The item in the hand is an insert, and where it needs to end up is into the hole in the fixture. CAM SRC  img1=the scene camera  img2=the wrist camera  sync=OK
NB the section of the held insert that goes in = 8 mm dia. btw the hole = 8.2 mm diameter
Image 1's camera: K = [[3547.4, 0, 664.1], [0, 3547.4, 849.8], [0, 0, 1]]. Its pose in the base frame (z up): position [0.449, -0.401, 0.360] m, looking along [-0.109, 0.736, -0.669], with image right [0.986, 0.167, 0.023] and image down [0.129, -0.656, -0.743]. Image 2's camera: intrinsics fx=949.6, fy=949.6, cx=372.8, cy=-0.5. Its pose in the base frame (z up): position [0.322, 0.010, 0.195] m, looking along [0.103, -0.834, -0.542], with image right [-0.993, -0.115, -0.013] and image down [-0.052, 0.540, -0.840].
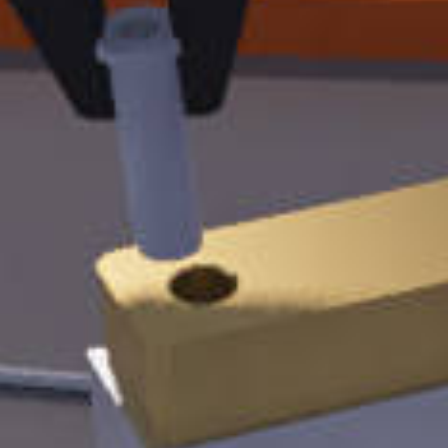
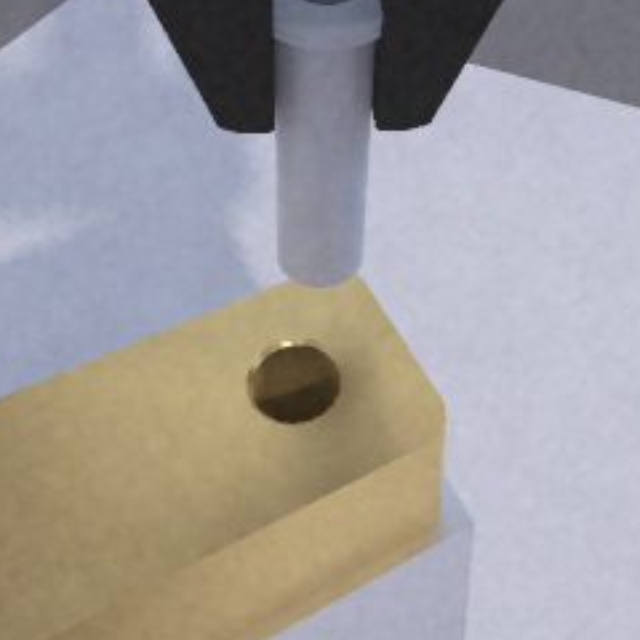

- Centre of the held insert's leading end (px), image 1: (170, 244)
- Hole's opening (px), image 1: (203, 283)
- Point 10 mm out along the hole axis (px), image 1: (197, 213)
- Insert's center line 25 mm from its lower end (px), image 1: (142, 59)
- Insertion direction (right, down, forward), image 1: [-0.02, 0.74, 0.67]
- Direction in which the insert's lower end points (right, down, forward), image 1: [0.03, 0.74, 0.67]
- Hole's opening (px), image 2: (295, 379)
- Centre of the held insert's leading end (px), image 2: (320, 253)
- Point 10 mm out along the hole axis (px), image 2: (289, 307)
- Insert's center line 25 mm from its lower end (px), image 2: (325, 29)
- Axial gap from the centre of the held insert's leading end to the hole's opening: 9.6 mm
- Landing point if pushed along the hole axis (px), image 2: (324, 321)
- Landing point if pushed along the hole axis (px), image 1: (175, 311)
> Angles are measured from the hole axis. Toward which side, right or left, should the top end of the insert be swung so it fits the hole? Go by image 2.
left
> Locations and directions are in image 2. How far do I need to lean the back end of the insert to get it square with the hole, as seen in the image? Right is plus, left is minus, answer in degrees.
-3°
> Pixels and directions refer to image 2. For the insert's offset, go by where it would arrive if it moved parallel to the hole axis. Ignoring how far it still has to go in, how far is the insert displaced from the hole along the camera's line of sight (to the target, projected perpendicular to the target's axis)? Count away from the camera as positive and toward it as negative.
+6.1 mm
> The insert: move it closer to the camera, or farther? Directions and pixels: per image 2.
Closer
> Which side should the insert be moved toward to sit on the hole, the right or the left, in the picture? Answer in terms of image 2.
left
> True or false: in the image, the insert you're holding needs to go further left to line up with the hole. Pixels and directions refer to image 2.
True
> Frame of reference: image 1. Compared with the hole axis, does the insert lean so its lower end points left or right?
Right
